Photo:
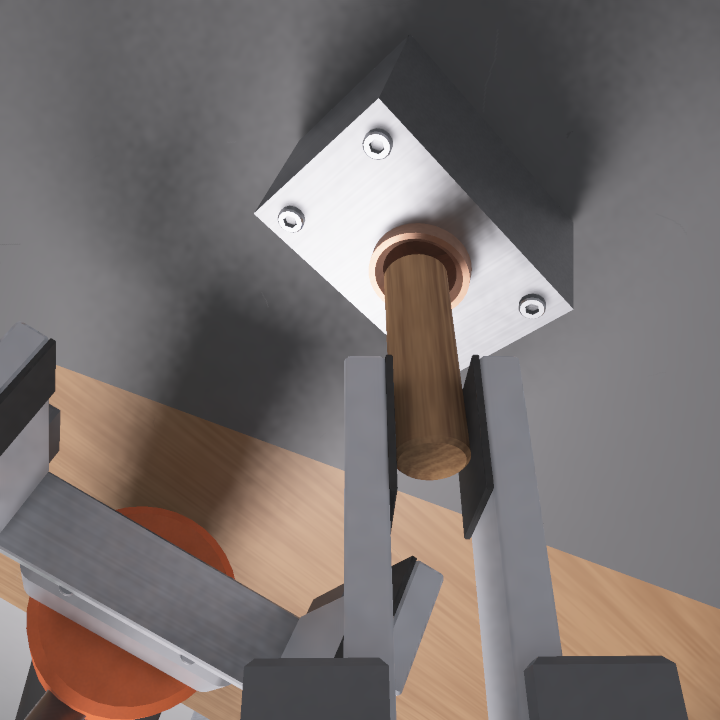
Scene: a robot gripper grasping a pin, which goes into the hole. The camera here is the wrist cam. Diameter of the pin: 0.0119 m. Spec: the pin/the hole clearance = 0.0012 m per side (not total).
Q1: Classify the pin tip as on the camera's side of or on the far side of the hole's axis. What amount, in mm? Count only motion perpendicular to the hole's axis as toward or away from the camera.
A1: Camera's side, 1.1 mm

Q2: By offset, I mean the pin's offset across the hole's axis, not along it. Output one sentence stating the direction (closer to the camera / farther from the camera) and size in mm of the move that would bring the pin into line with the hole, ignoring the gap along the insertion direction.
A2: Move it 1.1 mm farther from the camera.

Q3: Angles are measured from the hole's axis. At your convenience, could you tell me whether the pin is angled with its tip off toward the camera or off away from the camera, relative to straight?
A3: Toward

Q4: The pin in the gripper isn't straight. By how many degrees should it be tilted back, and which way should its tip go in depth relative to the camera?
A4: 4°, tip away from the camera

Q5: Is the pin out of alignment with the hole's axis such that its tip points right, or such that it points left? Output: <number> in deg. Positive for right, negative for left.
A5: -14

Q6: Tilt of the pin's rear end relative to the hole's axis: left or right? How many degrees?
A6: Right, 14°

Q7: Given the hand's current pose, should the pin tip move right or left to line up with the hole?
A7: Right

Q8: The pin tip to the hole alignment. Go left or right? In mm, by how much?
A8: Right, 0.6 mm

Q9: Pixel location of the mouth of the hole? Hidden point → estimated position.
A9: (418, 276)

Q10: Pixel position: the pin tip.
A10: (415, 275)

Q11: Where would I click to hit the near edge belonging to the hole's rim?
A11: (426, 246)

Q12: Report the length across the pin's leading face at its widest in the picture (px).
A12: 55 px

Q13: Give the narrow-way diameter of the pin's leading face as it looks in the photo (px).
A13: 41 px

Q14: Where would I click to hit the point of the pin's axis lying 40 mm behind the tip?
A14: (431, 454)

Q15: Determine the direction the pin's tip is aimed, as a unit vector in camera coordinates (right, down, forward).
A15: [-0.01, -0.76, 0.65]

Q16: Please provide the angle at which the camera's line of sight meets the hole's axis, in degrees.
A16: 37°

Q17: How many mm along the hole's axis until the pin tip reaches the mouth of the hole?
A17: 1.4 mm
